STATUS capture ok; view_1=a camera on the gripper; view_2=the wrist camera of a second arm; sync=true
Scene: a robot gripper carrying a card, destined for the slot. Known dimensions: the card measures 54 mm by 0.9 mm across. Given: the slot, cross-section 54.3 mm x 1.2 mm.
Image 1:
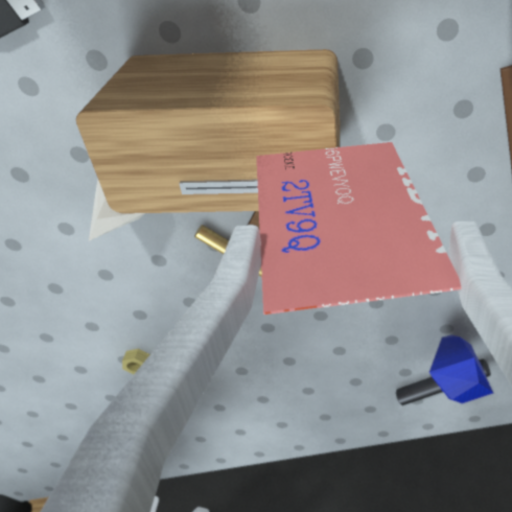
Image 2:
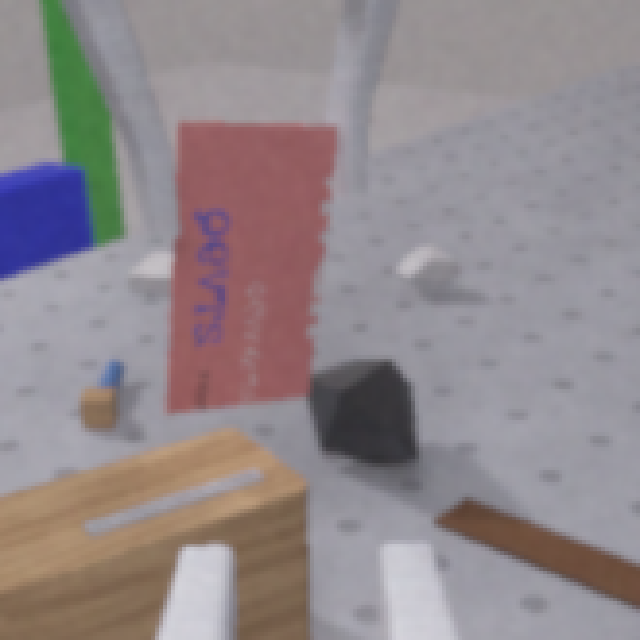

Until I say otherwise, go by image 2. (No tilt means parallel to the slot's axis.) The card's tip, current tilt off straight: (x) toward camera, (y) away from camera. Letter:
x
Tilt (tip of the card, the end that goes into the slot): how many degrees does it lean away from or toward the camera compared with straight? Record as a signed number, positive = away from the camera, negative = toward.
-5°
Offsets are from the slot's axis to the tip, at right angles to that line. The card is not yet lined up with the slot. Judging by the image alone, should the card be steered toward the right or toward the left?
Toward the left
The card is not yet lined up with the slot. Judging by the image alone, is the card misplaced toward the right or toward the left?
Toward the right
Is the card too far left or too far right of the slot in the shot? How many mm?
Right, 22.4 mm
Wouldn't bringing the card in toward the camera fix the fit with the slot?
Yes
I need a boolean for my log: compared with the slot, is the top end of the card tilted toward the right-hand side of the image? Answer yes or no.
yes
